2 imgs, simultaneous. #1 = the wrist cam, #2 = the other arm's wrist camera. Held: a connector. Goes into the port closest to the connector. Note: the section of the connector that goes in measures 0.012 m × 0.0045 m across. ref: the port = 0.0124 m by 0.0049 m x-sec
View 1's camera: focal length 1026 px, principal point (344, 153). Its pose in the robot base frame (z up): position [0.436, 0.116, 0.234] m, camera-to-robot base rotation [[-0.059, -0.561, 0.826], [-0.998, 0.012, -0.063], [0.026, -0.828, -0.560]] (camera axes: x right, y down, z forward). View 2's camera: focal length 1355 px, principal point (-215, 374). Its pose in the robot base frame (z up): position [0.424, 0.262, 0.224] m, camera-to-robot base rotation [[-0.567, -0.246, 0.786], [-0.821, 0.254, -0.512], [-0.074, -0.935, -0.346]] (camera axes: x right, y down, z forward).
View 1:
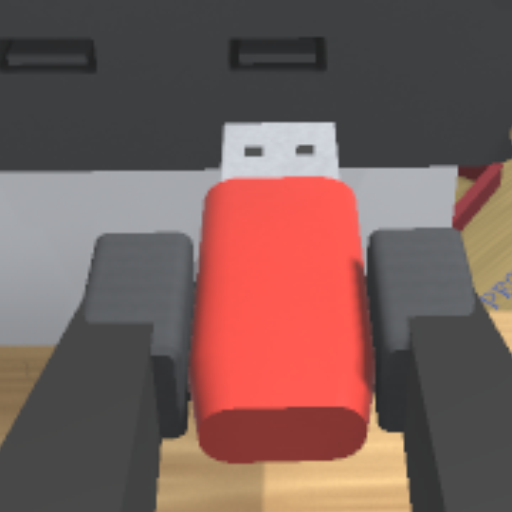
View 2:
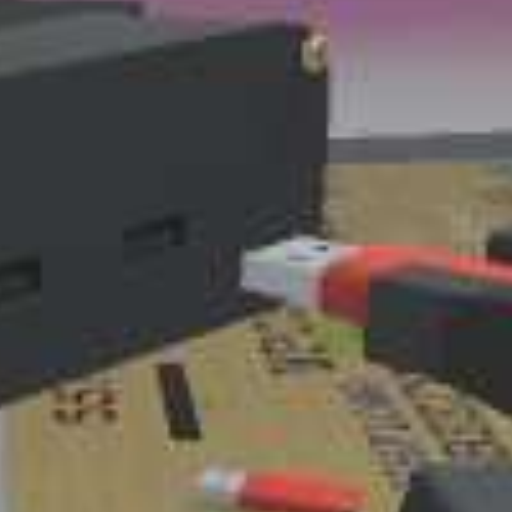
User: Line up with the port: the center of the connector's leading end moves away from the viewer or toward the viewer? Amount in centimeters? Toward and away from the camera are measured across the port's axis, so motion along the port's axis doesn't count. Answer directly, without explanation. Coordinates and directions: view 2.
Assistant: Toward, 0.01 cm
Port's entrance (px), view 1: (277, 55)
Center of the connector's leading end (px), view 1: (279, 138)
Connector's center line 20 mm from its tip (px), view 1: (280, 256)
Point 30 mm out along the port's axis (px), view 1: (279, 198)
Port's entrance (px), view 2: (156, 237)
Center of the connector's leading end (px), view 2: (270, 261)
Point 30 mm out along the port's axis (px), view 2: (344, 277)
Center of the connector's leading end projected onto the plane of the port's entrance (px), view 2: (156, 237)
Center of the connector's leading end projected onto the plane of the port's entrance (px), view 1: (278, 55)
